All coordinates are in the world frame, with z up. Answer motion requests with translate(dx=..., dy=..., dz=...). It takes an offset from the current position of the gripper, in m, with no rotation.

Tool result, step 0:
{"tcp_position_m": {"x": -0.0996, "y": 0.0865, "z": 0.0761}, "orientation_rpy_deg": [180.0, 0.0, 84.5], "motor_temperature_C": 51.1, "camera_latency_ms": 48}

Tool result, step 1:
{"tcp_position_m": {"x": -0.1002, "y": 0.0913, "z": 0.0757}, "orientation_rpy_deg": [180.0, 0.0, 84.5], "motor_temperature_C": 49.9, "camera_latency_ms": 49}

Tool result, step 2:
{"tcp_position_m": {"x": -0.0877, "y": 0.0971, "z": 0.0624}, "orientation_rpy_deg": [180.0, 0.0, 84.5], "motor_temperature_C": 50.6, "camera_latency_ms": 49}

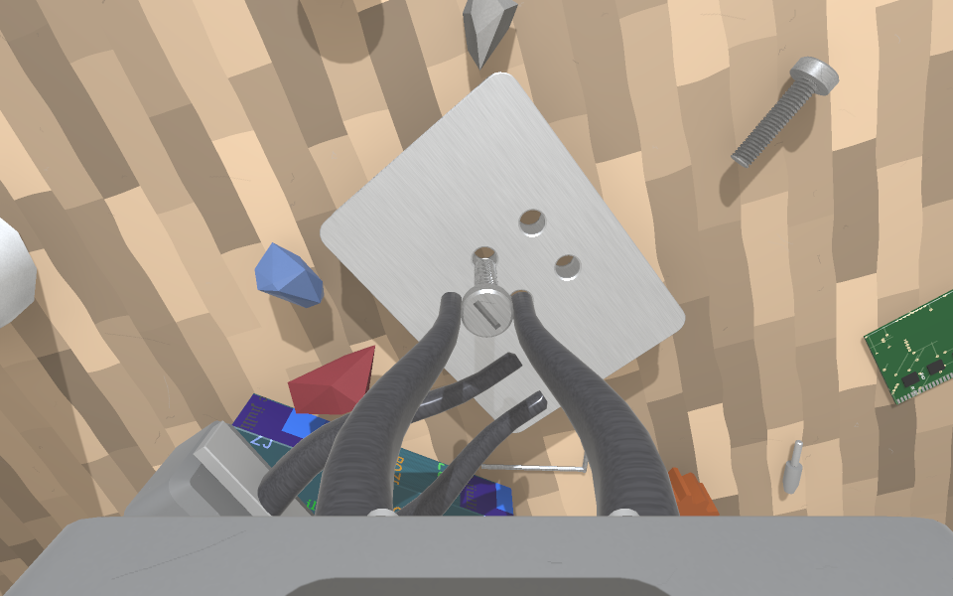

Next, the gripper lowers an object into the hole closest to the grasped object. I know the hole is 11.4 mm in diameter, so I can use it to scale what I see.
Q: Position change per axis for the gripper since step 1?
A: {"x": 0.0125, "y": 0.0058, "z": -0.0133}
